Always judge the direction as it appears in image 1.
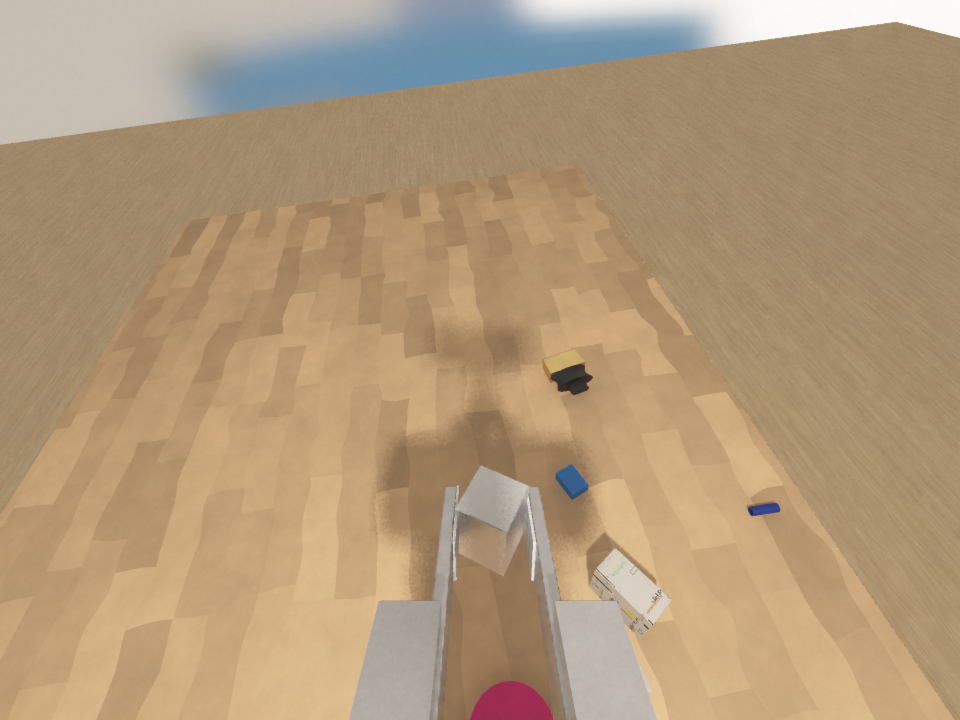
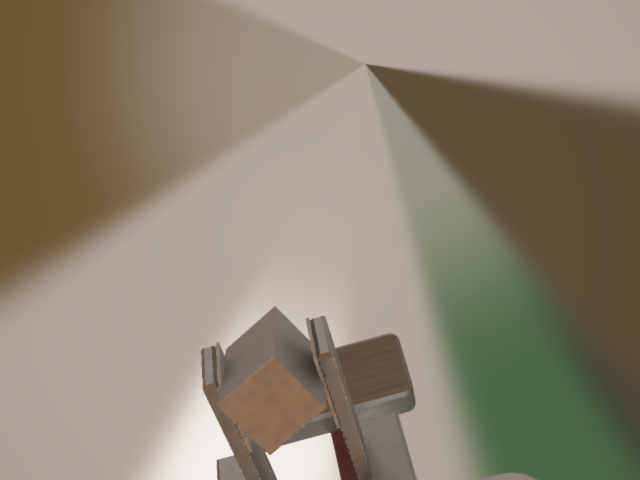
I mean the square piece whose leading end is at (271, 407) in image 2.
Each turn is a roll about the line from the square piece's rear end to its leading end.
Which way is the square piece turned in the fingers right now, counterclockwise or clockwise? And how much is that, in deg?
clockwise, 27.0°

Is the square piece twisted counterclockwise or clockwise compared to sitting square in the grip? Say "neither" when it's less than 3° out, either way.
clockwise

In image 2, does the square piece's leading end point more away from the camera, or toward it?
toward
